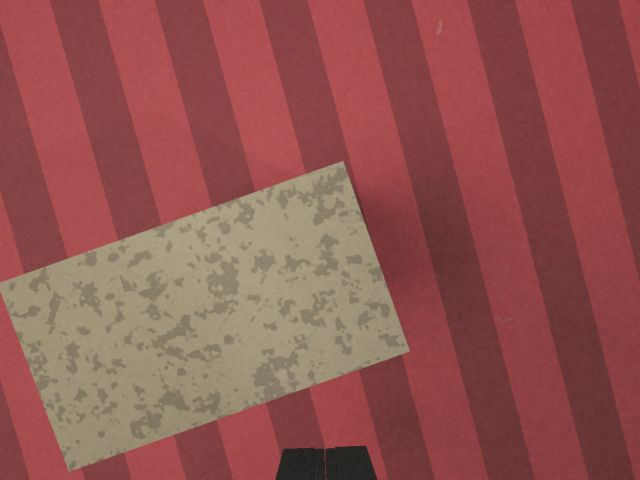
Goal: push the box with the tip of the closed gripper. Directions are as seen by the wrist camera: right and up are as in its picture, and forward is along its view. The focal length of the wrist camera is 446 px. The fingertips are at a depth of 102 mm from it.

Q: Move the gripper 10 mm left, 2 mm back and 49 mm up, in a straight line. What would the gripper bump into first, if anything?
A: The box

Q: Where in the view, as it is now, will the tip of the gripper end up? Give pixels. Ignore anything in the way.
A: (282, 255)

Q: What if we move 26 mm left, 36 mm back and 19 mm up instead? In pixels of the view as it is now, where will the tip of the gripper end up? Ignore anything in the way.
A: (148, 465)
